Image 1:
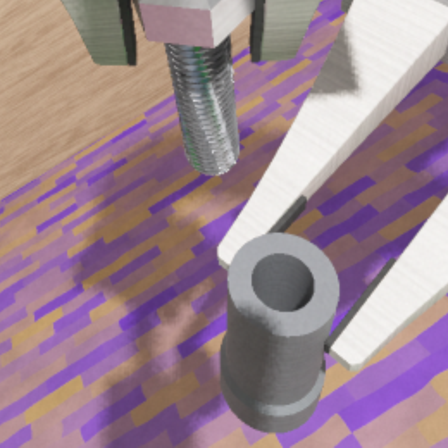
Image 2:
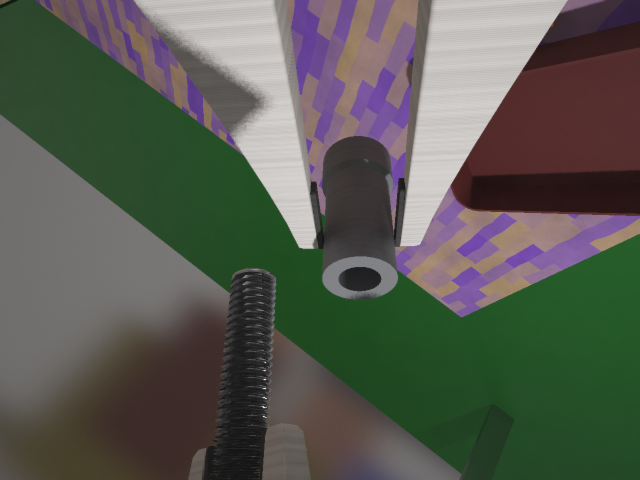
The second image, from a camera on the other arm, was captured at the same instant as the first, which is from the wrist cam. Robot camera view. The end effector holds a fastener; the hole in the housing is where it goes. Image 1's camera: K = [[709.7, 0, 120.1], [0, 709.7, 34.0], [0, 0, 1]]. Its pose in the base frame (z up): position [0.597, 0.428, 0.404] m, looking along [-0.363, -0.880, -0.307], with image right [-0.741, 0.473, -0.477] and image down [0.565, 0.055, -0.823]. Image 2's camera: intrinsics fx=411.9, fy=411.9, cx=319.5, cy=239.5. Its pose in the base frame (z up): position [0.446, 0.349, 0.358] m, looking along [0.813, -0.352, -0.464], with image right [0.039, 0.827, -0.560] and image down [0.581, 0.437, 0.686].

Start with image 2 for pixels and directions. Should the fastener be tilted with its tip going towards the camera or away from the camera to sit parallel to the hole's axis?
away
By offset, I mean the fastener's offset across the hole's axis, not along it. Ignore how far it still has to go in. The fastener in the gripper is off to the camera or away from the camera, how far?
To the camera, 7 mm.
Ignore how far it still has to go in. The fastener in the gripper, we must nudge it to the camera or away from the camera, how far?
Away from the camera, 7 mm.
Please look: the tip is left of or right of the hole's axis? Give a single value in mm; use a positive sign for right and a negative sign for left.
-29
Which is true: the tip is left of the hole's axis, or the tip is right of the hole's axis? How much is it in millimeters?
left, 29 mm
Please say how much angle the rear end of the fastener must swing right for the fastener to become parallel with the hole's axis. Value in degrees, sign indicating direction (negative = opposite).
-3
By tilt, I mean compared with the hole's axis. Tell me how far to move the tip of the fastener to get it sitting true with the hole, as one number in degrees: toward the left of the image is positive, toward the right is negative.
-3°
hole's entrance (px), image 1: x=282, y=281
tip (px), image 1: x=212, y=152
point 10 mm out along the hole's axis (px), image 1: x=286, y=256
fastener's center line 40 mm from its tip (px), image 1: x=197, y=43
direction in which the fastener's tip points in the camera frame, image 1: [0.16, 0.61, 0.77]
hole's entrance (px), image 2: x=359, y=279
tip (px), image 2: x=254, y=278
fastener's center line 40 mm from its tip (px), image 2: x=240, y=447
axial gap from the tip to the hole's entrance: 7 mm
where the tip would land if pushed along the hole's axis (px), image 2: x=257, y=258
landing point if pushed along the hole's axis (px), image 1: x=212, y=169
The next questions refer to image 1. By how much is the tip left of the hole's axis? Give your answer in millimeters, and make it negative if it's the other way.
16
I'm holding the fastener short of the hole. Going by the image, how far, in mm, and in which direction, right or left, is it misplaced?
16 mm, left
